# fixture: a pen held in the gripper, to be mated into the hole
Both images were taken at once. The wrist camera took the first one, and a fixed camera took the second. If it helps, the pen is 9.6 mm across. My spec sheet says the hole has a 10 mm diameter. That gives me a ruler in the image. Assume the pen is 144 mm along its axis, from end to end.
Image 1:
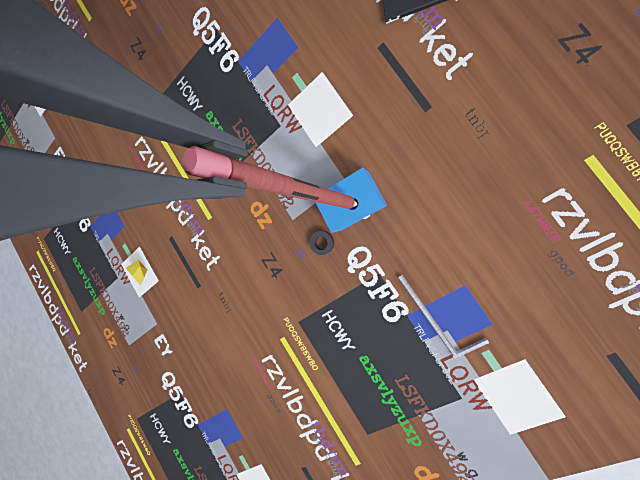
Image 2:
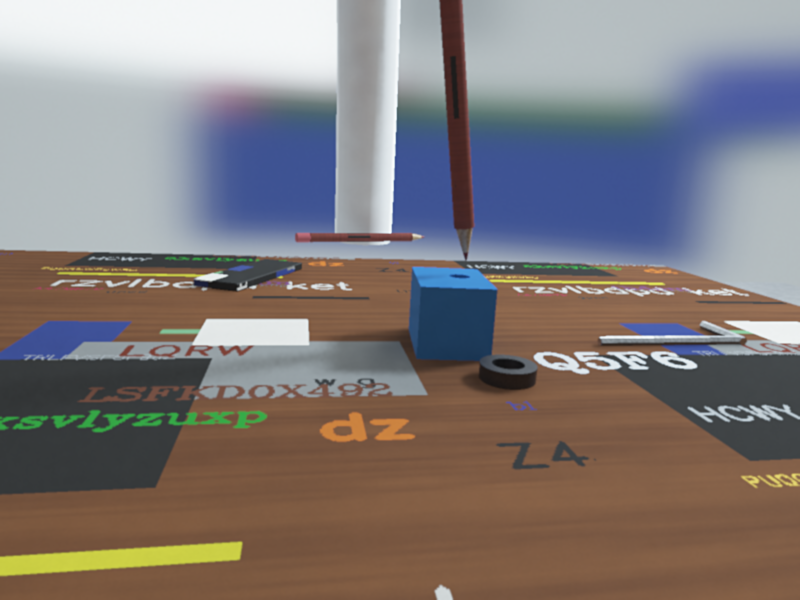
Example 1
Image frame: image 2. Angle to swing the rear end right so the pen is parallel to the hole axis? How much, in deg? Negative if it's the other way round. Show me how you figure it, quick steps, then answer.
Leading end at [466, 259]
50 mm back along its center line: [459, 153]
If it were straight, that would be at [474, 152]
The difference has a component of 14.2 px left
At about 2.22 px/mm, that's 14.2 / 2.22 = 6.4 mm
Its rear end leans asin(6.4 / 50) = 7° that way, so its leading end points right
So: +7
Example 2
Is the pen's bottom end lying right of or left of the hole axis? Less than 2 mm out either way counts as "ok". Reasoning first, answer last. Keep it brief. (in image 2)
Leading end at [466, 259], hole at [459, 276]
Gap along the axis ≈ 7.2 mm
Pushed straight in, it lands at [464, 274]
Its miss has a component of 5.3 px right
Scale that way ≈ 2.11 px/mm
Offset = 5.3 / 2.11 = 2.5 mm
So: Right
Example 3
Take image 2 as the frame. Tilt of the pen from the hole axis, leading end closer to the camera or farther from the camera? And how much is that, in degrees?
Farther, 9°
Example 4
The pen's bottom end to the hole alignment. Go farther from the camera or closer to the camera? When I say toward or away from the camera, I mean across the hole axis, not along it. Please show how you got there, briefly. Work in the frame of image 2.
Image 2: leading end at [466, 259], hole at [459, 276]
Image 1: leading end at [357, 204], hole at [352, 203]
Let g be the gap along the axis, d the offset away from image 2's camera, and s the offset to the right in image 2
s ≈ 2.5 mm
In image 2 it looks 8.0 mm out along the axis: 0.98 g + 0.18 d = 8.0
In image 1 it looks -3.7 mm out along the axis: 0.22 g - 0.87 d - 0.44 s = -3.7
Solving: g = 7.3 mm, d = 4.8 mm
So: Closer
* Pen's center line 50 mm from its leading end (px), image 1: [326, 196]
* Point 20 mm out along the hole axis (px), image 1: [346, 203]
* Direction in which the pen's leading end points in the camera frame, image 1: [0.50, -0.01, 0.87]
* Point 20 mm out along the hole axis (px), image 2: [462, 234]
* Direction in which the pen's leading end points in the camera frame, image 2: [0.09, 0.94, 0.34]
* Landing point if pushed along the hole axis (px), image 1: [358, 204]
